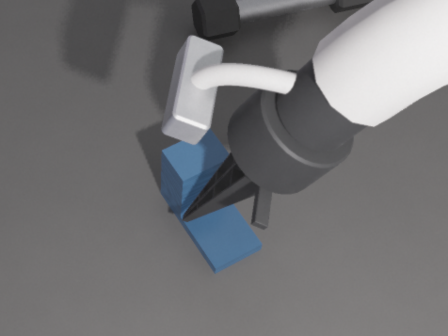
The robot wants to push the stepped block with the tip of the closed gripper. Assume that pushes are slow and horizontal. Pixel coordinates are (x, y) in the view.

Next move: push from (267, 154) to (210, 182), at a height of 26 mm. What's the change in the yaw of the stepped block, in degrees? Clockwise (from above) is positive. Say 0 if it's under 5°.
0
